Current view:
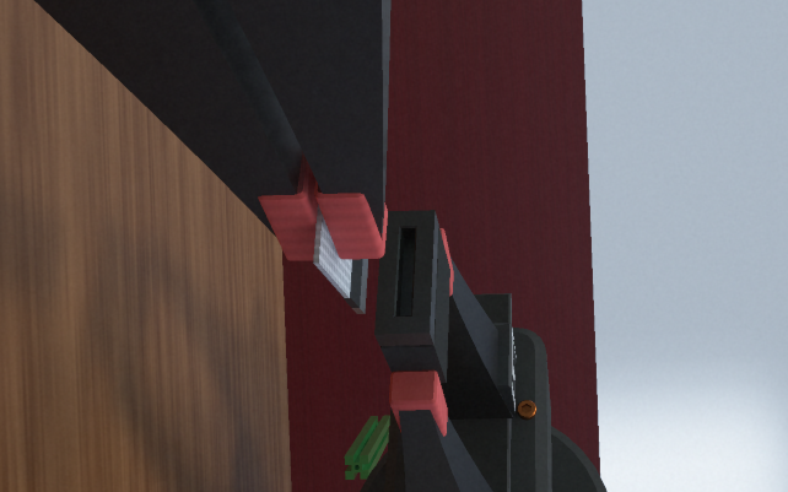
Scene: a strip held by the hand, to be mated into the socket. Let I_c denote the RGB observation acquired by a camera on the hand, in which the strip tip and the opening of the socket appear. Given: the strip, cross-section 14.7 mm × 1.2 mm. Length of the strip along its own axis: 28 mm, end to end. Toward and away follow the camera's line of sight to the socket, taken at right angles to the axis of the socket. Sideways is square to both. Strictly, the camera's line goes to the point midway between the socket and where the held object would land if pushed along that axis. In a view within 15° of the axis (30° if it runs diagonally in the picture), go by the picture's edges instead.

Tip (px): [364, 267]
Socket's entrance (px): [405, 270]
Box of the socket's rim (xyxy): [395, 227, 415, 315]
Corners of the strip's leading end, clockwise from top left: [363, 221], [370, 221], [365, 314], [357, 314]
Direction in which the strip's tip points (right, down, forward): [0.04, 0.32, 0.95]
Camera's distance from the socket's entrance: 17.9 cm
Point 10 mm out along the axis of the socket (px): [396, 242]
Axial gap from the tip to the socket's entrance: 11.7 mm
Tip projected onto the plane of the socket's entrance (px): [377, 299]

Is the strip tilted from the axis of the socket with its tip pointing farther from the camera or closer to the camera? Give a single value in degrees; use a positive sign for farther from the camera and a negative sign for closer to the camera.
10

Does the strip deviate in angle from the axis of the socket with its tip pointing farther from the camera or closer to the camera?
Farther

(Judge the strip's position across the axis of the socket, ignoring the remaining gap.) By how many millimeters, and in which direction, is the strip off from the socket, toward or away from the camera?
3.1 mm toward the camera

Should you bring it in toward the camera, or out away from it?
Out away from it

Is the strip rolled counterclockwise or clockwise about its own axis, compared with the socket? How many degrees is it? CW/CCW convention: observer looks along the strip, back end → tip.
1° clockwise

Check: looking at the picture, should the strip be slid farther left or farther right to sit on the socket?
Farther right

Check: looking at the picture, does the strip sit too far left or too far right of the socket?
Too far left

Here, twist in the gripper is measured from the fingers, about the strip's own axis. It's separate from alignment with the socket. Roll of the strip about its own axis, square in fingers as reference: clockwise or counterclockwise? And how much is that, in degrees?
1° clockwise

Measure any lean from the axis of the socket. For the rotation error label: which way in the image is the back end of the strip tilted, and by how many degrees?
Left, 4°
